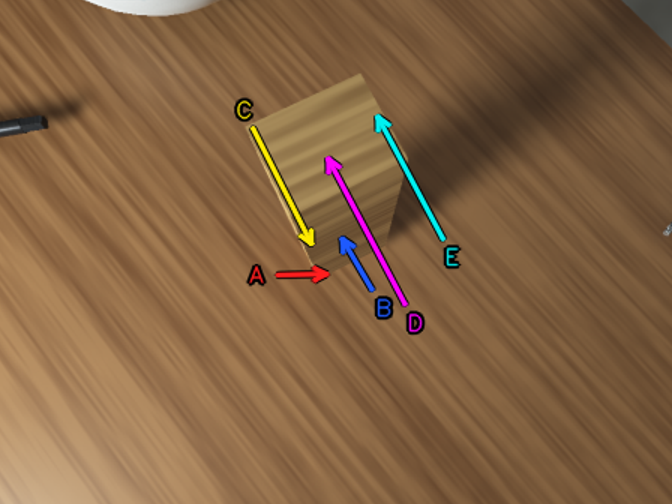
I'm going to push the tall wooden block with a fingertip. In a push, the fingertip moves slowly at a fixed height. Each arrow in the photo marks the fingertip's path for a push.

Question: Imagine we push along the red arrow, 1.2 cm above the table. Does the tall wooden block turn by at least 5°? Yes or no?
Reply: Yes
